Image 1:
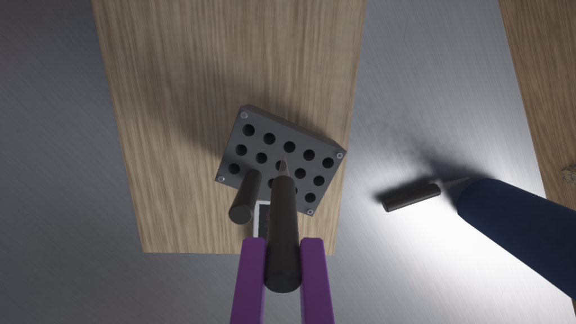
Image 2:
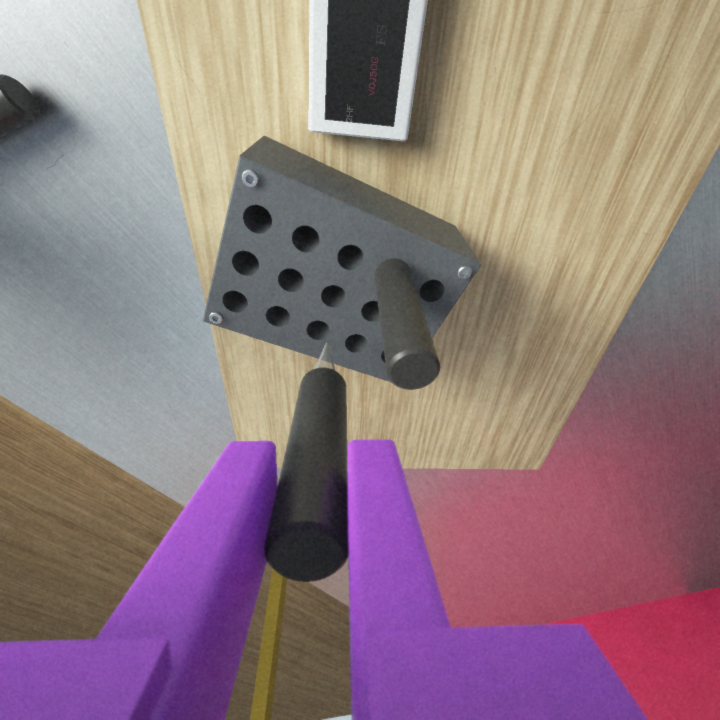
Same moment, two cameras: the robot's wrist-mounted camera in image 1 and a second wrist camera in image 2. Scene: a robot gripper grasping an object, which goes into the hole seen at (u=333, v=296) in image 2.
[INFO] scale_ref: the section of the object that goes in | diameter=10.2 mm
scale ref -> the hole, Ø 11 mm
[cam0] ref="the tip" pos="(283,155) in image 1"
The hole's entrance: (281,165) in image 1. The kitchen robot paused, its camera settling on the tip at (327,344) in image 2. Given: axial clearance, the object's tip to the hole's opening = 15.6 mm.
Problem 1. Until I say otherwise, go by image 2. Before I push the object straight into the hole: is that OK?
Not yet. Swing the object's rear end 13° further from the camera, pivoting on its tip. Move the object 1.1 mm to the right and 14.9 mm nearer to the camera. Then guide it straight in.
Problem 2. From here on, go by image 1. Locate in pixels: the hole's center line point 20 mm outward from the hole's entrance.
(280,173)
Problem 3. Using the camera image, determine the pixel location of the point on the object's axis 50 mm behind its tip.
(283,195)
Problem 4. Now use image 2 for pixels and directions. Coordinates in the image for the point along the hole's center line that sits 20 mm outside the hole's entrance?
(331,320)
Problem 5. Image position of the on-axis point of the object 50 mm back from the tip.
(321,404)
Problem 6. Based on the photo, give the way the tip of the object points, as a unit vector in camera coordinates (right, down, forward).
[-0.04, -0.41, 0.91]
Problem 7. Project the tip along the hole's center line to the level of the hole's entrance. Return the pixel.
(329,324)
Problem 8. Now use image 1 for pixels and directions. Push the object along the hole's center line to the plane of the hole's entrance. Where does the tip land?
(283,150)
